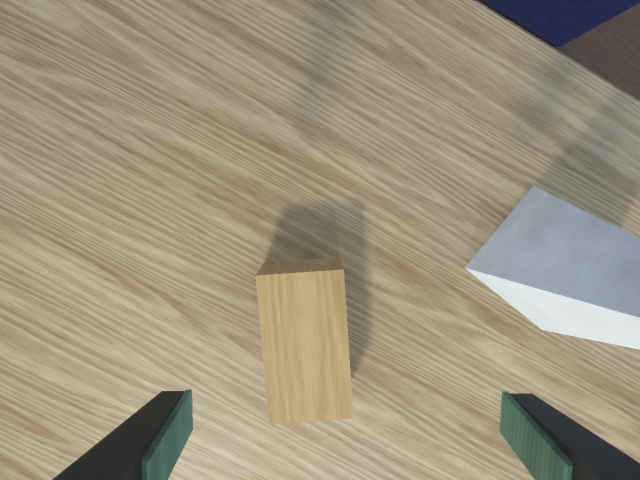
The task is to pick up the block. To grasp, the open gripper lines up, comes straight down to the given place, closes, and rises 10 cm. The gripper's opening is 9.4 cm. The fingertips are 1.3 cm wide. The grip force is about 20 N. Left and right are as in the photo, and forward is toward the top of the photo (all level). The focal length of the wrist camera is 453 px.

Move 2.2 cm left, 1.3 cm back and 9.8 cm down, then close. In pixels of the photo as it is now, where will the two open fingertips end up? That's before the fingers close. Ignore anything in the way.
(201, 340) and (381, 341)

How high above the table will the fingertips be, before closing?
1.1 cm

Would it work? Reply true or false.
true

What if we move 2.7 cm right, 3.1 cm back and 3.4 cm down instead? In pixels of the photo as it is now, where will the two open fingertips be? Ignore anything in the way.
(289, 439) and (530, 441)

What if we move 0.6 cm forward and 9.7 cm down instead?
(243, 304) and (425, 306)
